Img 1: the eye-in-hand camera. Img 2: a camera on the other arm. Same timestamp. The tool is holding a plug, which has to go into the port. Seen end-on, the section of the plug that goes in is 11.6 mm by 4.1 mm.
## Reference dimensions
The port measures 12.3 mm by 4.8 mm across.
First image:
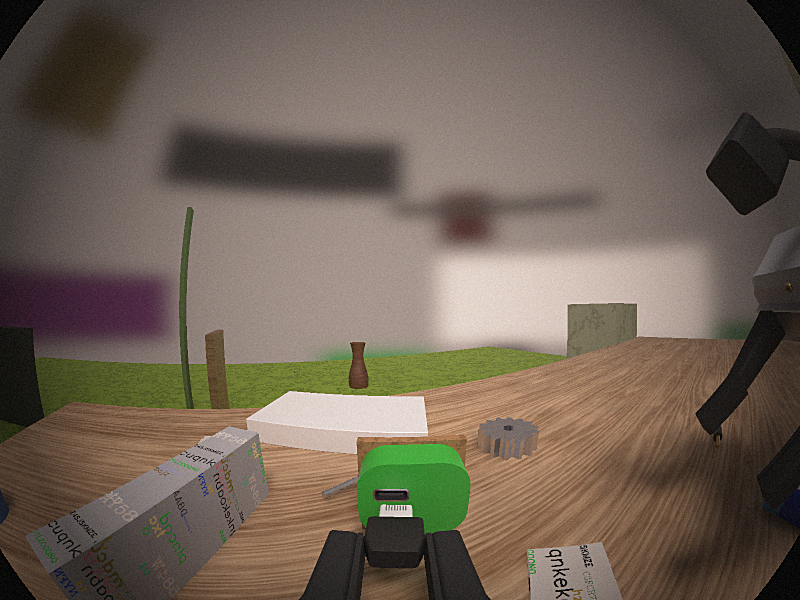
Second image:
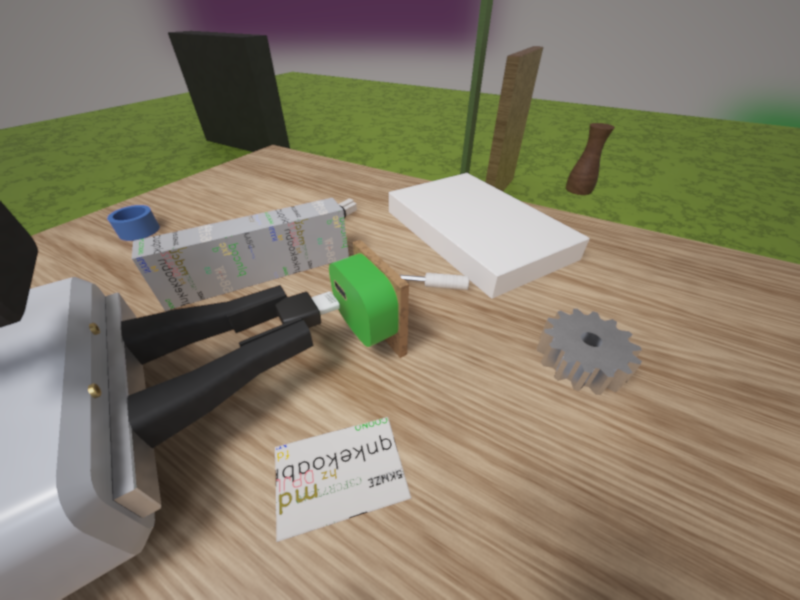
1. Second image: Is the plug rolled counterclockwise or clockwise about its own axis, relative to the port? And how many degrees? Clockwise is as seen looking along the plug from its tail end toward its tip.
0°
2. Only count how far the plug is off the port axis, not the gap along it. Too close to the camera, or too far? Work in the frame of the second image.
Too far.
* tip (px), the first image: (396, 508)
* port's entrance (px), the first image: (391, 495)
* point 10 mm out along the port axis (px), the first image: (390, 511)
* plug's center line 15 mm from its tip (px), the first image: (395, 533)
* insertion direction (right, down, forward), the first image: [0.00, 0.02, 1.00]
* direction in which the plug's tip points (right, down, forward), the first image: [0.03, 0.07, 1.00]
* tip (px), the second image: (334, 300)
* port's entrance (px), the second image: (340, 290)
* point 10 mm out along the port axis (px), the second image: (322, 297)
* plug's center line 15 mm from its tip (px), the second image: (306, 309)
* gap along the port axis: 4.4 mm
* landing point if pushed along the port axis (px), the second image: (342, 296)
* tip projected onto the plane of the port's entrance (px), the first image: (396, 501)
